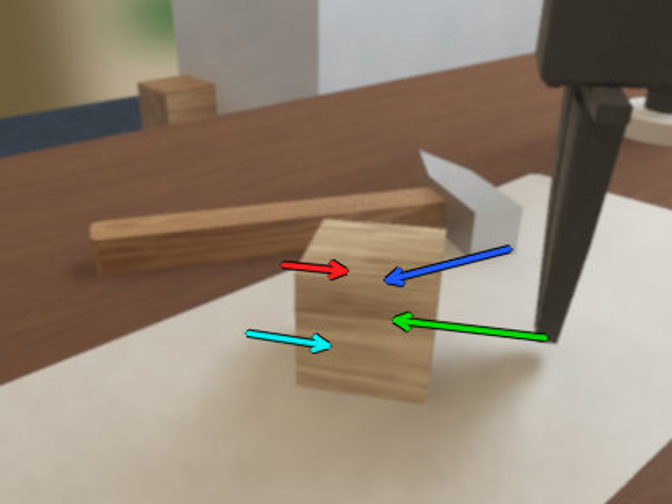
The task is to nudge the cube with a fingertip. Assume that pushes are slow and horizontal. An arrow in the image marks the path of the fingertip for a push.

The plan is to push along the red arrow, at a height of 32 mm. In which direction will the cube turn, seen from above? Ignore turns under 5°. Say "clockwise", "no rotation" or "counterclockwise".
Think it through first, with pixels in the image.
The push goes from [284, 264] to [344, 271].
In the image, it goes mostly right.
The center of mass is at [372, 307]. Projected to the push's height, it's at [372, 297].
The push's line passes above the center of mass.
Pushing right, above the center of mass, turns it clockwise.
Answer: clockwise
